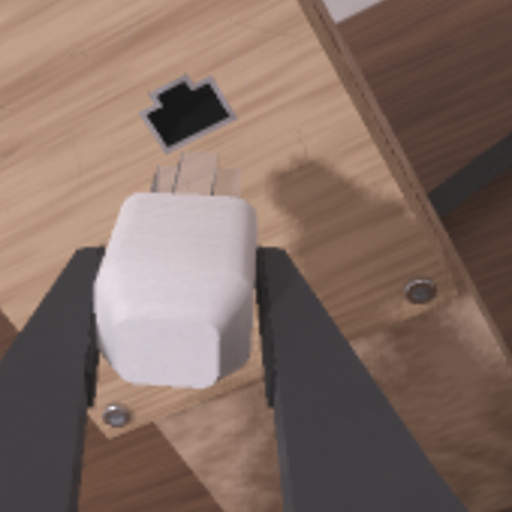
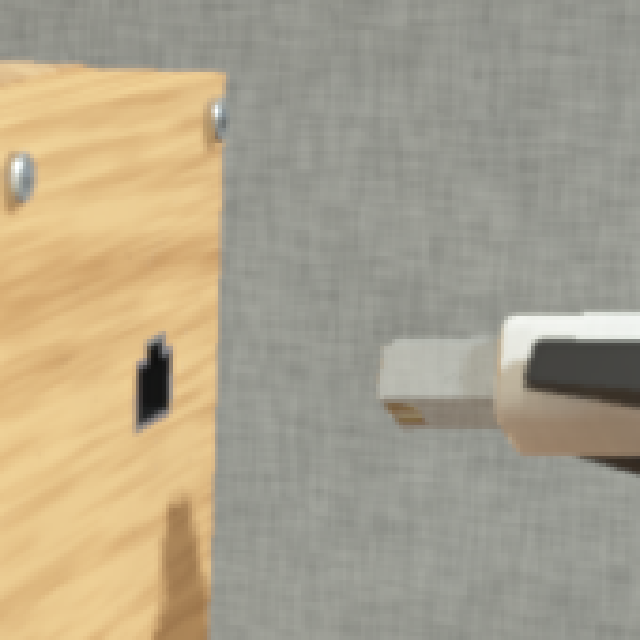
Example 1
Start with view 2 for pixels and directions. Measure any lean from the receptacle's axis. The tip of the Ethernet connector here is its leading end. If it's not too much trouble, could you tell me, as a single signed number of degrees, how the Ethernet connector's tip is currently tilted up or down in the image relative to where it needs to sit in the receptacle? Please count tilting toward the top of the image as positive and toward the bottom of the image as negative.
-5°
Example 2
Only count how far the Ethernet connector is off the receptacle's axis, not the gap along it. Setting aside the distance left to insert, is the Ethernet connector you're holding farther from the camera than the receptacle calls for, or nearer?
Farther
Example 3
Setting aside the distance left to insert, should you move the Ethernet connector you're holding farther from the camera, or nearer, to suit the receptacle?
Nearer
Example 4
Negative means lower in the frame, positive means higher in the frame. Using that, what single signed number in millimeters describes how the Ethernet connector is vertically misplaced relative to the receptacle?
+2.3 mm
